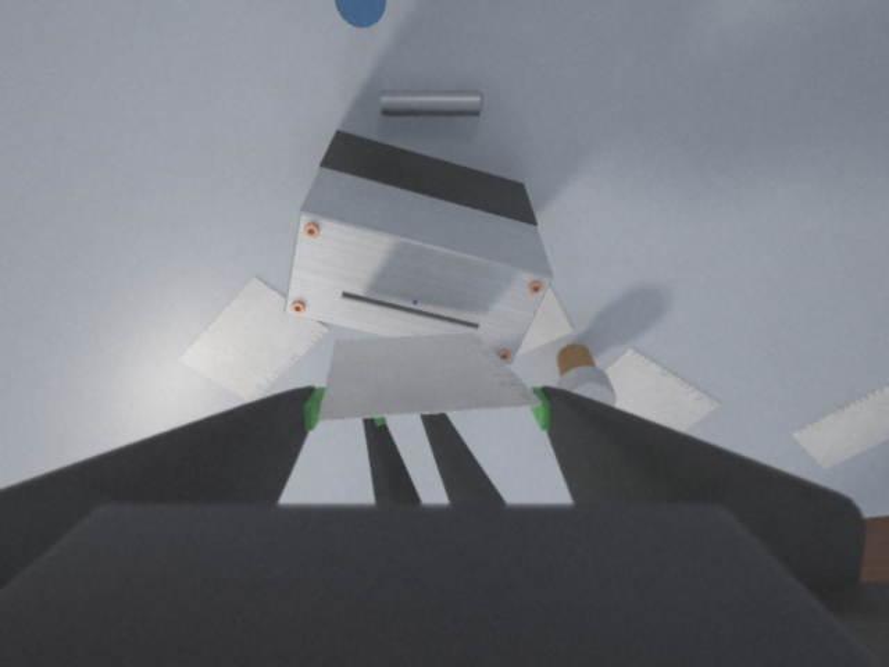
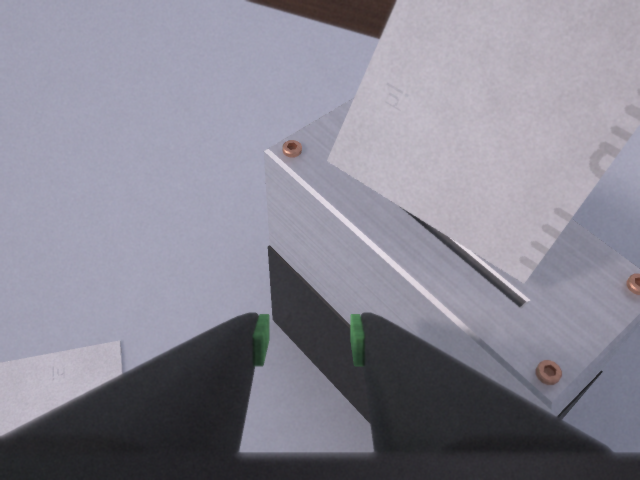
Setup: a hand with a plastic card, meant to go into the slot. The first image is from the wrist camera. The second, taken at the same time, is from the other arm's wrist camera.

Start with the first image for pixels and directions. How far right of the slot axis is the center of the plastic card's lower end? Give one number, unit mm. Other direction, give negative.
-1.6
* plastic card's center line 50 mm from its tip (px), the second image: (535, 19)
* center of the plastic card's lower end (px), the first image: (406, 337)
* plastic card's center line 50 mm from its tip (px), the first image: (418, 371)
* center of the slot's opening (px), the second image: (435, 229)
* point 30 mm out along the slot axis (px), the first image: (409, 359)
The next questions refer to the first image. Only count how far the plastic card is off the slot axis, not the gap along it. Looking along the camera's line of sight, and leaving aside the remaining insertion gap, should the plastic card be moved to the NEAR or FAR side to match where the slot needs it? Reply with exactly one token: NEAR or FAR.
NEAR
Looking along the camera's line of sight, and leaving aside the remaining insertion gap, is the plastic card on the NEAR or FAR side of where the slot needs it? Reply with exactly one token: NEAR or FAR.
FAR
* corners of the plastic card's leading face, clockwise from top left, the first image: (339, 339), (471, 332), (471, 334), (339, 342)
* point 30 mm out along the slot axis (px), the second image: (458, 144)
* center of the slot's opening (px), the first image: (412, 311)
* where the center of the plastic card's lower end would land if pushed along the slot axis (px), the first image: (407, 324)
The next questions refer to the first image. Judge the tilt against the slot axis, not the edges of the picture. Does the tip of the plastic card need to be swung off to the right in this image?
Yes.
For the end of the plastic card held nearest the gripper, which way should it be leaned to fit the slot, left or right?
left
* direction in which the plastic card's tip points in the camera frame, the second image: [-0.35, 0.76, 0.55]
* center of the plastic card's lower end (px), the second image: (422, 219)
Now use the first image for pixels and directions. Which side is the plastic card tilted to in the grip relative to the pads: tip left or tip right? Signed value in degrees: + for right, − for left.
-7
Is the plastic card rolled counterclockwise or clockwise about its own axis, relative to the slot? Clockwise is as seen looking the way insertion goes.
counterclockwise
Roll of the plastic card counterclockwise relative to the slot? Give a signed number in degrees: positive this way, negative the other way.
16
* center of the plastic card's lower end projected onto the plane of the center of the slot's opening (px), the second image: (416, 242)
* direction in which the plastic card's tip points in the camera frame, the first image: [-0.13, -0.19, 0.97]
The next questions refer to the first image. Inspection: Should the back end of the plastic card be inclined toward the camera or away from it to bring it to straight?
The back end should be inclined 25° away from the camera.
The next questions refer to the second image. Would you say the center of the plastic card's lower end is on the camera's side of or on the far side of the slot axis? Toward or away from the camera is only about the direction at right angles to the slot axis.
camera's side
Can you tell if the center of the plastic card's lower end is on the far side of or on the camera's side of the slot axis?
camera's side
